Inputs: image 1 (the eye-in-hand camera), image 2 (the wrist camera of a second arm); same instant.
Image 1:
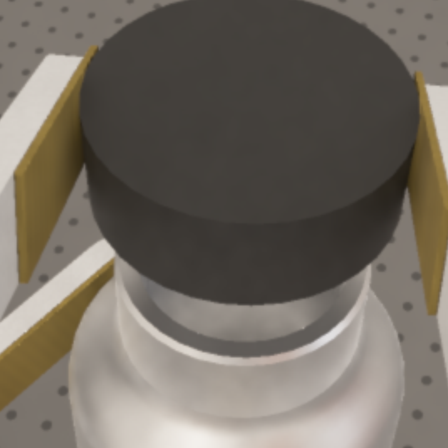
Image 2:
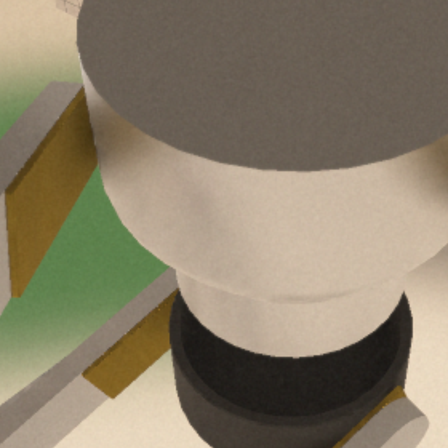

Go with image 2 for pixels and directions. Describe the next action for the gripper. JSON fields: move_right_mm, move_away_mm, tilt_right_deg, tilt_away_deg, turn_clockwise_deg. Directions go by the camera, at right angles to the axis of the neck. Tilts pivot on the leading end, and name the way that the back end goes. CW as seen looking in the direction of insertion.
{"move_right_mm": 0.0, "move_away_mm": 0.0, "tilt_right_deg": 0, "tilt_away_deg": 0, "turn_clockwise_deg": 0}
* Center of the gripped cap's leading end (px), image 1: (247, 180)
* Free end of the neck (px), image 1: (243, 254)
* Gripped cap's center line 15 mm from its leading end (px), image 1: (250, 103)
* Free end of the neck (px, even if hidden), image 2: (292, 262)
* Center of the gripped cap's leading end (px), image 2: (291, 319)
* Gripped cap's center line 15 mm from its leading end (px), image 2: (290, 364)
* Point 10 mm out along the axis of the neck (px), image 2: (291, 297)
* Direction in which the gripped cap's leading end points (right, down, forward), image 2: [0.03, -0.70, -0.72]
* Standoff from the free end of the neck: 16.6 mm
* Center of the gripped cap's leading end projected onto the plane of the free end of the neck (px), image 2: (292, 262)
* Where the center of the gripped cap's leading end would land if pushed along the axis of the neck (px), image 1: (243, 254)
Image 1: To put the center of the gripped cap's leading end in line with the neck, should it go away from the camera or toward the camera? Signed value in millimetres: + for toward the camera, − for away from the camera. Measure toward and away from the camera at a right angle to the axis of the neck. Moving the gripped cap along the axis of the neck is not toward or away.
0.0
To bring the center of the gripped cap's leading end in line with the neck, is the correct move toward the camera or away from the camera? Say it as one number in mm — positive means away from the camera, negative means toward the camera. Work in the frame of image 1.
0.0
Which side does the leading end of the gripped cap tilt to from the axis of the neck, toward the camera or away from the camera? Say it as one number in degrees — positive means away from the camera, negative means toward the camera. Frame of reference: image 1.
0.1
